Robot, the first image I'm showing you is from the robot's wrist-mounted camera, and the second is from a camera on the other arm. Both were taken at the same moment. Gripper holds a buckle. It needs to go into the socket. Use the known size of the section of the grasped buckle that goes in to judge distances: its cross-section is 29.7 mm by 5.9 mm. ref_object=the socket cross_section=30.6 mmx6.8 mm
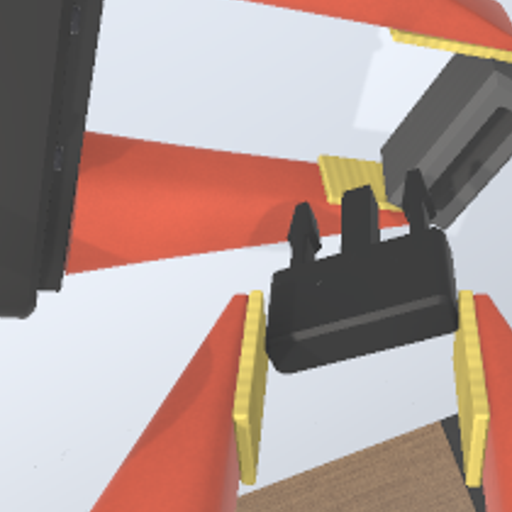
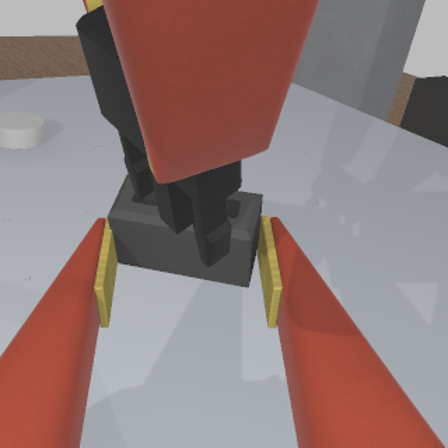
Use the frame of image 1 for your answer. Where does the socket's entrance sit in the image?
(469, 161)
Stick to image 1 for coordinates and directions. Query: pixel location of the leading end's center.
(360, 198)
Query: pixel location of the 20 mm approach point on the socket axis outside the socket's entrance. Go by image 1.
(482, 216)
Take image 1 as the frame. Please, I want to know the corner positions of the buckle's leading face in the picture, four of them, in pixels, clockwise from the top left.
(294, 204), (419, 167), (427, 191), (305, 227)
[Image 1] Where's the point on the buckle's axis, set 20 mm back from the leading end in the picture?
(360, 257)
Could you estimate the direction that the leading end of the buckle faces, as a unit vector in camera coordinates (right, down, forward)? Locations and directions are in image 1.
[0.03, -0.65, 0.76]
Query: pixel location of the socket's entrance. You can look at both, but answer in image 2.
(185, 201)
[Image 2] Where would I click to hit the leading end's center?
(179, 220)
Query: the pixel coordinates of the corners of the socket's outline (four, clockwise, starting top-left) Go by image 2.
(137, 185), (241, 201), (237, 219), (130, 201)
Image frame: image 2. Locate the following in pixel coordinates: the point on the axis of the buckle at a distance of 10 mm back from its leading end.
(174, 190)
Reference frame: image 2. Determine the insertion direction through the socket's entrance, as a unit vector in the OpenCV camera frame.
[0.07, 0.65, 0.76]
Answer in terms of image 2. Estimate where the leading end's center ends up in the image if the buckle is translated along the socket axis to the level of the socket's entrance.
(185, 283)
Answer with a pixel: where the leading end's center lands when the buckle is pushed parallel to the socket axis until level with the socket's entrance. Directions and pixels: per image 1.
(354, 132)
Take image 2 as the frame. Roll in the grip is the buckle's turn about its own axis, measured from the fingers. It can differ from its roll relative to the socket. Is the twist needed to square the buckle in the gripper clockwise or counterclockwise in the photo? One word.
clockwise
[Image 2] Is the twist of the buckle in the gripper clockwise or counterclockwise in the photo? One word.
counterclockwise
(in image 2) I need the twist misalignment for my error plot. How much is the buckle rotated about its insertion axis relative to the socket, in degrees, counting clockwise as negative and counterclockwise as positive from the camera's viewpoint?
-38°
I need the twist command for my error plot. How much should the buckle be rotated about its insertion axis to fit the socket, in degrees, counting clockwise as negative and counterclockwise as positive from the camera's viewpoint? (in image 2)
38°
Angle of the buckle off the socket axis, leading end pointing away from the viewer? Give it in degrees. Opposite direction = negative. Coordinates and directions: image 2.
+4
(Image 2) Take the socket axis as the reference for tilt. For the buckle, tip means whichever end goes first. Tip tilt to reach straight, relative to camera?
4° toward the camera.
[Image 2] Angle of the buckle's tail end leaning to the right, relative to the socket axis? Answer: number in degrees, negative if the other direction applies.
-3
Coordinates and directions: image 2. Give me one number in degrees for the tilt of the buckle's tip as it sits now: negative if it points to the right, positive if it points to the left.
-3°
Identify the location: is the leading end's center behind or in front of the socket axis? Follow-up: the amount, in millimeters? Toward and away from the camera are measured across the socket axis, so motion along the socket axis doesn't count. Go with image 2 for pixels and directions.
28 mm in front
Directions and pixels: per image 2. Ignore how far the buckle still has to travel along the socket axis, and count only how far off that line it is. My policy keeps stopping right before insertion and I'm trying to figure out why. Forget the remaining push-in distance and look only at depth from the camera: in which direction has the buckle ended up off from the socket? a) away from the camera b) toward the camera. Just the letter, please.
b
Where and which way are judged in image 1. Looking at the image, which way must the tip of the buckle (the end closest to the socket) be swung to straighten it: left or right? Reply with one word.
left
